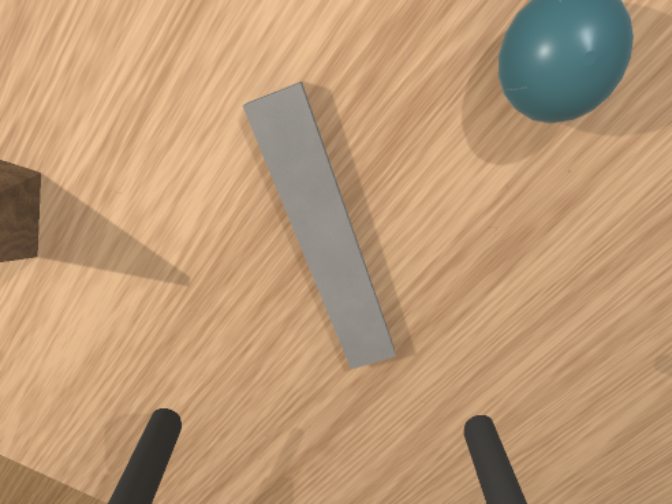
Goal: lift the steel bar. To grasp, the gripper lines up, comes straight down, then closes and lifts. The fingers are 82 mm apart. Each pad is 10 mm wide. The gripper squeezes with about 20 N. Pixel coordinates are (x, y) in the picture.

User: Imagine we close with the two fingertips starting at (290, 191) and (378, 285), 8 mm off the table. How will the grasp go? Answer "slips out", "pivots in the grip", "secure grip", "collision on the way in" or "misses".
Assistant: collision on the way in
